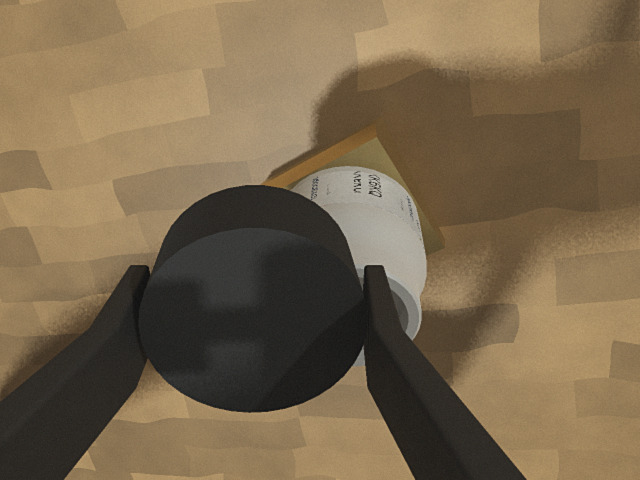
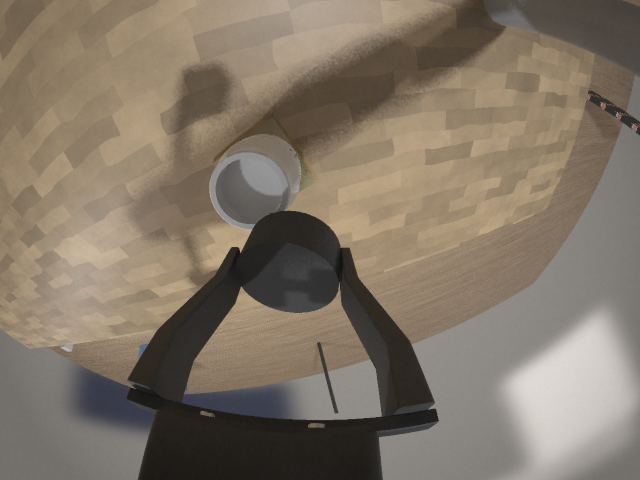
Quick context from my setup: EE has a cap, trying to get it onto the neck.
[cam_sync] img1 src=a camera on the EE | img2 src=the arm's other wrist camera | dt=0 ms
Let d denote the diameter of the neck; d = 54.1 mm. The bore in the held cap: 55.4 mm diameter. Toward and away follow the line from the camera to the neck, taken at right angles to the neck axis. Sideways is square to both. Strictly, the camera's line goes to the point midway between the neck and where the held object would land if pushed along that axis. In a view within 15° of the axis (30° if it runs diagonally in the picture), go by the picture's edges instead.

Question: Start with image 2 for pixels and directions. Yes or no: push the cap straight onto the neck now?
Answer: No. Tilt the cap's back end 4° right and 12° to the near side, pivoting on its leading end. Move the cap 39 mm left and 22 mm to the near side. Then guide it straight on.

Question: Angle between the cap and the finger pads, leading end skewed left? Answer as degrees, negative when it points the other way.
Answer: -6

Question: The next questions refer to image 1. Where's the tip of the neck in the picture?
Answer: [347, 321]

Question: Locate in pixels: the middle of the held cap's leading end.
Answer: [257, 274]

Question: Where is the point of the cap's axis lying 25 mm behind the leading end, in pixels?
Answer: [256, 323]

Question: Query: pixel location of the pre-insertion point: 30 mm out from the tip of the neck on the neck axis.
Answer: [347, 389]

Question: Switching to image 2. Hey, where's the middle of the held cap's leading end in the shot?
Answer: [294, 249]

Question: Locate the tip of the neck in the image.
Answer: [248, 192]

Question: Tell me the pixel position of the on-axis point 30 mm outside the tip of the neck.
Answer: [235, 210]

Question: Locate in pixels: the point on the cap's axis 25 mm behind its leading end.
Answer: [286, 279]

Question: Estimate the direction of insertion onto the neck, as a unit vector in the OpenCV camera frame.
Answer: [-0.04, -0.49, 0.87]

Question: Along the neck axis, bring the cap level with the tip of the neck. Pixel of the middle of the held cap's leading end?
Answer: [295, 239]

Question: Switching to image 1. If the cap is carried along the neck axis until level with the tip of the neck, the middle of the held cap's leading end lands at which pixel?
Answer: [263, 246]

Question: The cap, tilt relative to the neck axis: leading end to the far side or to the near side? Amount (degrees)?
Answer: Far side, 11°
